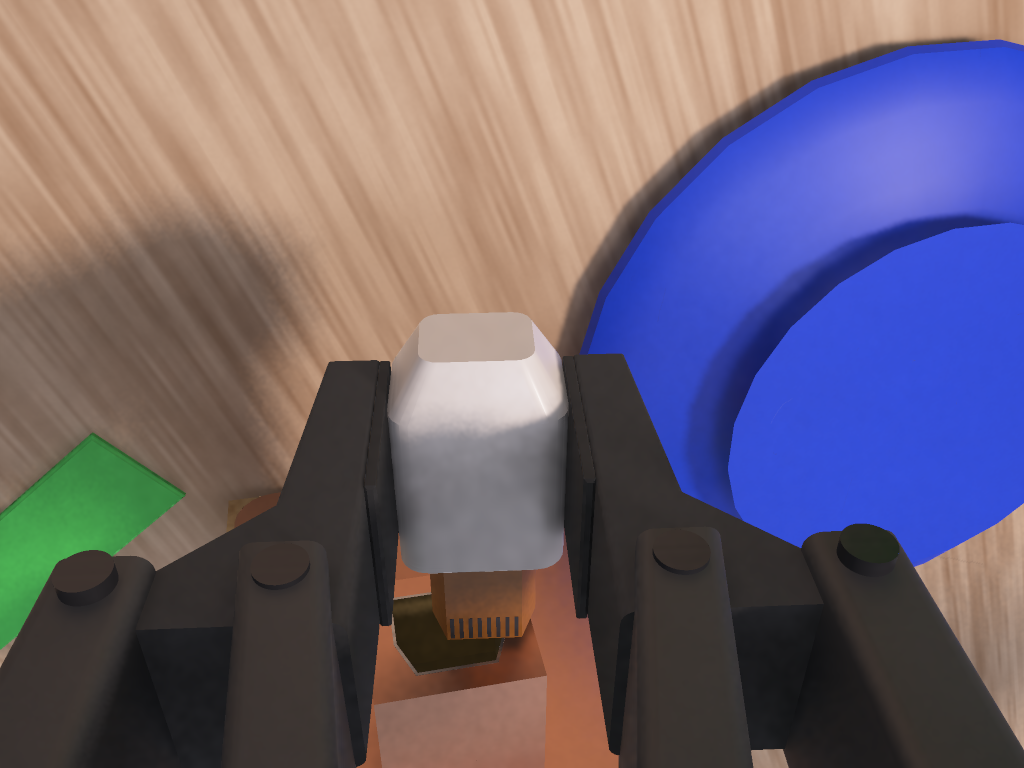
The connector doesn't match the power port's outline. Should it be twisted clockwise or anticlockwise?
anticlockwise
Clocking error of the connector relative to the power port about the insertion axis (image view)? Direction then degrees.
CW 9 deg
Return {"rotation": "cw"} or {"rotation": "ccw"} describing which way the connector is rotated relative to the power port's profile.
{"rotation": "cw"}
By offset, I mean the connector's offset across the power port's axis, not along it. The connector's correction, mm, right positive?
-4.5 mm
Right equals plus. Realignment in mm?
-4.5 mm
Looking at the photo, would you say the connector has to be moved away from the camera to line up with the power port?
No
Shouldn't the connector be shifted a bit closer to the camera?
Yes
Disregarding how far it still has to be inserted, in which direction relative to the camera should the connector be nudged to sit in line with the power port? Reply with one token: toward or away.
toward
